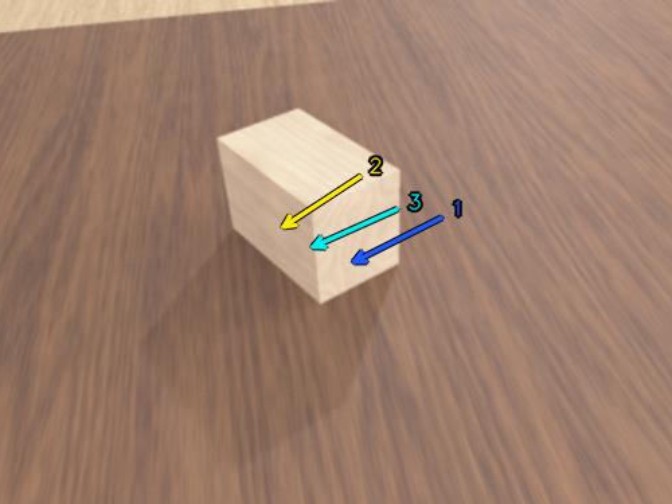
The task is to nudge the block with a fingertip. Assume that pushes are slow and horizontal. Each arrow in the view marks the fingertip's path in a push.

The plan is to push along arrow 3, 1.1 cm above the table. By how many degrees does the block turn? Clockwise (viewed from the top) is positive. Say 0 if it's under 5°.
33
